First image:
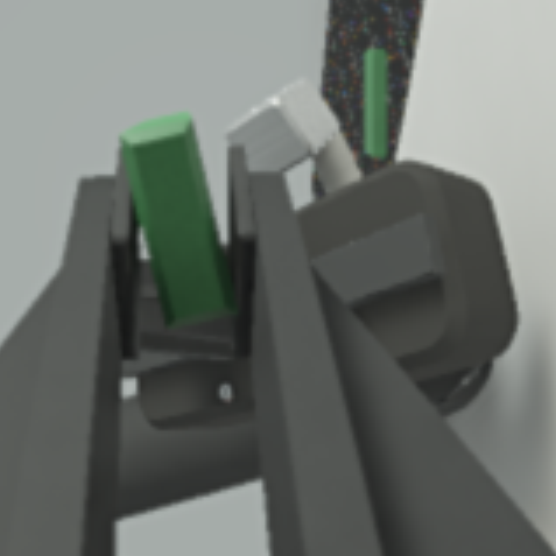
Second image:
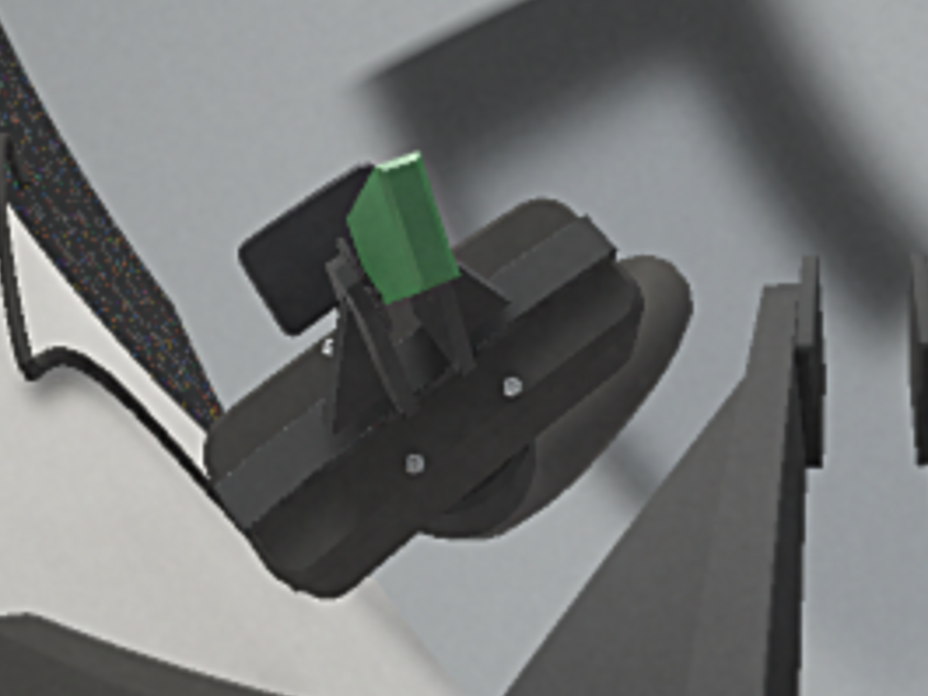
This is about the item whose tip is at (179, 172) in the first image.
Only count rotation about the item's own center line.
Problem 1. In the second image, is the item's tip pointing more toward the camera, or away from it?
Toward
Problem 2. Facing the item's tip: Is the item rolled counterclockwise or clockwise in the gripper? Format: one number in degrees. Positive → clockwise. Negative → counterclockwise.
12
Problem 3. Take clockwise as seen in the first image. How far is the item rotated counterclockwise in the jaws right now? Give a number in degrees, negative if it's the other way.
12
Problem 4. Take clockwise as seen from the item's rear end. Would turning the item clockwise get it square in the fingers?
Yes
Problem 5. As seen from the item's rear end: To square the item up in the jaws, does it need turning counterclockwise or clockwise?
Clockwise
